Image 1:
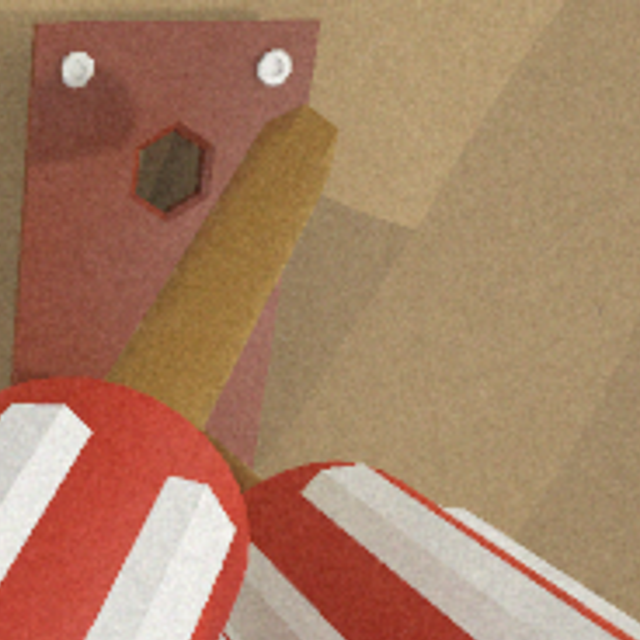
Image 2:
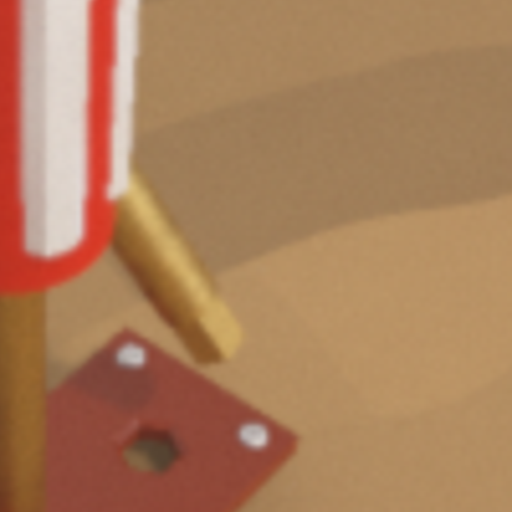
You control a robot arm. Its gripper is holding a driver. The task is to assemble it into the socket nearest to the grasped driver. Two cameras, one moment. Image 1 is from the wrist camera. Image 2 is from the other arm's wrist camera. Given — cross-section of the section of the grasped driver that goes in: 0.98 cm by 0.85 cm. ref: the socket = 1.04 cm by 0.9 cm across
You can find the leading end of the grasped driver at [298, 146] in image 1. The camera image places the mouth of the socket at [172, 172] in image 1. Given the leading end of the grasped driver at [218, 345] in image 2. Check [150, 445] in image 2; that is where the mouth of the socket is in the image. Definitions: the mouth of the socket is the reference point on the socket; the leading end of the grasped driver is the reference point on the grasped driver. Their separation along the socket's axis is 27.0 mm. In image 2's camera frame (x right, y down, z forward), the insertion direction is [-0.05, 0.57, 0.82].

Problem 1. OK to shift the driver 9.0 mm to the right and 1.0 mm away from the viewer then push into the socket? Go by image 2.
Not yet. That move goes the wrong way. Tilt the driver's back end 30° to the right, pivoting on its tip. Shift the driver 9.0 mm to the left and 1.0 mm away from the viewer. Then slide it straight in.
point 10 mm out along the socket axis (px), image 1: [190, 177]
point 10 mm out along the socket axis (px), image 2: [153, 406]
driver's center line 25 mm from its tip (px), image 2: [141, 232]
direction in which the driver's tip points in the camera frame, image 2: [0.46, 0.55, 0.69]
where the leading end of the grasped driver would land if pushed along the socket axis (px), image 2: [204, 455]
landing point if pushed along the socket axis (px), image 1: [235, 137]

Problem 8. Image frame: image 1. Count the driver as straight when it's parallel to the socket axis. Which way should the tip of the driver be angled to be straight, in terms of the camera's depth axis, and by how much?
Toward the camera, 23°

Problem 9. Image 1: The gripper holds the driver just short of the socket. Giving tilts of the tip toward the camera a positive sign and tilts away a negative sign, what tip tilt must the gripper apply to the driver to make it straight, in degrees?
+23°
